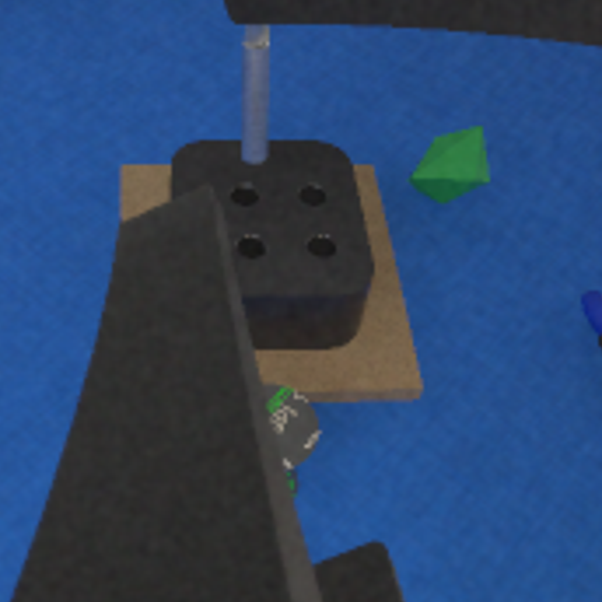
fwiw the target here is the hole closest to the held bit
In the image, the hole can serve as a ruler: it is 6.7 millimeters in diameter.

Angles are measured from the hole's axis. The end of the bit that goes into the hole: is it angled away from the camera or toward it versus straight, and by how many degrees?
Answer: Toward the camera, 13°

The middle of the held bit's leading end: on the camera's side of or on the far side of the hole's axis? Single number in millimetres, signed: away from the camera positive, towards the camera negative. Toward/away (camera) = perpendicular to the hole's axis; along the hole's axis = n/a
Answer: -5.0

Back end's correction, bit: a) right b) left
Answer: a

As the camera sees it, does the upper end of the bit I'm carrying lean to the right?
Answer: No

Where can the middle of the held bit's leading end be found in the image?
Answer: (253, 158)

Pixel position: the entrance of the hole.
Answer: (244, 194)

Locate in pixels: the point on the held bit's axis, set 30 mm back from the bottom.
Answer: (256, 37)

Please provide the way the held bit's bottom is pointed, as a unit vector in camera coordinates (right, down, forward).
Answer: [0.02, 0.82, 0.58]

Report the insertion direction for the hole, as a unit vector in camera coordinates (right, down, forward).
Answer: [-0.03, 0.66, 0.75]

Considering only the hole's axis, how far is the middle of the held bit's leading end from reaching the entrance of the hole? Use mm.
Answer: 16.9 mm

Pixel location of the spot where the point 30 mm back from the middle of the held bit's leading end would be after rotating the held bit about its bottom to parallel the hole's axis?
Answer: (265, 55)

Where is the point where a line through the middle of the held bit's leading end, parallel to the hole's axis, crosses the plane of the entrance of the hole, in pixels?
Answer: (247, 210)
